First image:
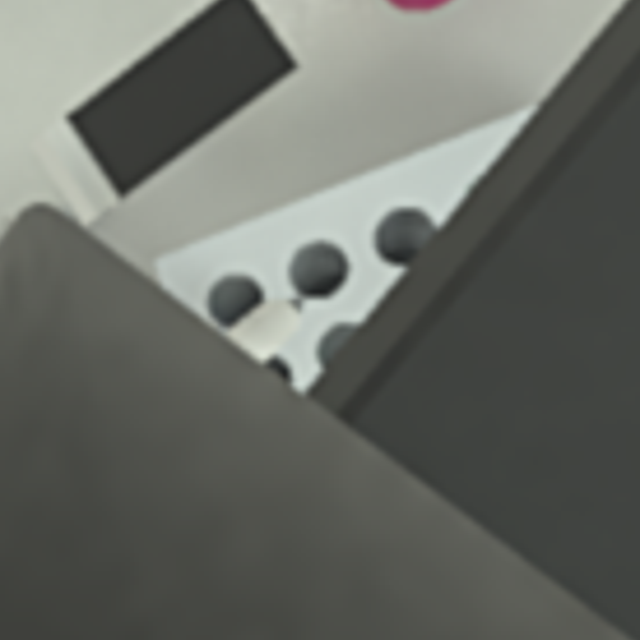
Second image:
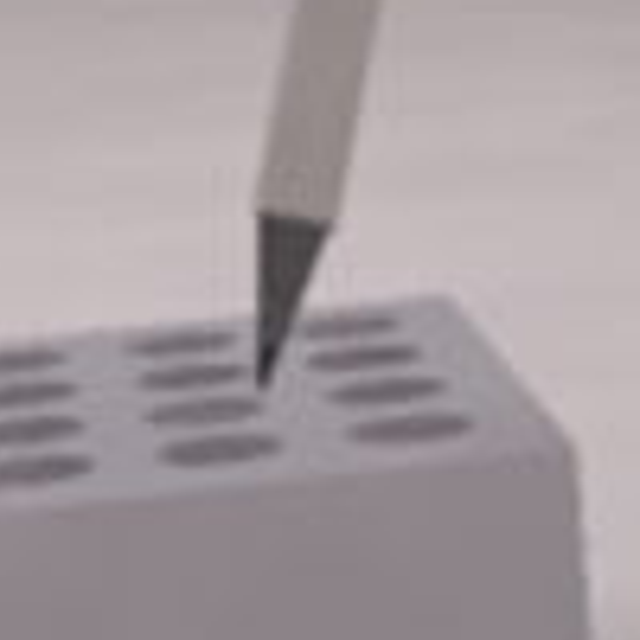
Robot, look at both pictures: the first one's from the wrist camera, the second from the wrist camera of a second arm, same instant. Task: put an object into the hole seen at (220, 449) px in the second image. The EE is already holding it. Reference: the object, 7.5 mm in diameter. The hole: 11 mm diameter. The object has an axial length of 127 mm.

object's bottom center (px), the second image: (261, 390)
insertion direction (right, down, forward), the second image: [0.07, 0.93, 0.36]
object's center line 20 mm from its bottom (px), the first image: (267, 328)

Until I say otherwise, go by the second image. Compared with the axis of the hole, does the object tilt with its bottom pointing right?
no
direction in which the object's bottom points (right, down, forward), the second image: [-0.19, 0.98, 0.04]
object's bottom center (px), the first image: (302, 298)
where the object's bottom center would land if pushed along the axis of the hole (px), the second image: (266, 433)
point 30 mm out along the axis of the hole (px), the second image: (179, 81)
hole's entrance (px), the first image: (318, 270)

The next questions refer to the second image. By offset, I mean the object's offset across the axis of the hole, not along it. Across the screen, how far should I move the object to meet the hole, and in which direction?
4 mm to the left

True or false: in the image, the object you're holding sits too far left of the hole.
False
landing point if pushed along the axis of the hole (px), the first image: (304, 301)

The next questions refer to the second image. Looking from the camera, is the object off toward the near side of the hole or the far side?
Far side

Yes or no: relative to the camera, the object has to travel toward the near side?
Yes
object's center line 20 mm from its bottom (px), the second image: (307, 154)

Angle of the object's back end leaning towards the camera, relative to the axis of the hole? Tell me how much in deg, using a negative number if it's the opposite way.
-17

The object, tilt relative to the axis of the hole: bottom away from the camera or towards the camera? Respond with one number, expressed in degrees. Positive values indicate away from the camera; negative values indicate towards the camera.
-17

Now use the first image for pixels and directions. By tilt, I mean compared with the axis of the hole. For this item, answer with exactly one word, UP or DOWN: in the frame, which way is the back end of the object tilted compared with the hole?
DOWN
